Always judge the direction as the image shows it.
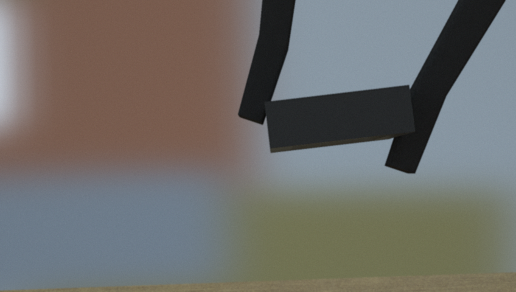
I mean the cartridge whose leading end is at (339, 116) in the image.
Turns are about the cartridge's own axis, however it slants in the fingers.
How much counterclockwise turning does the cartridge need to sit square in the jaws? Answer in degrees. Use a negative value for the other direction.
-25
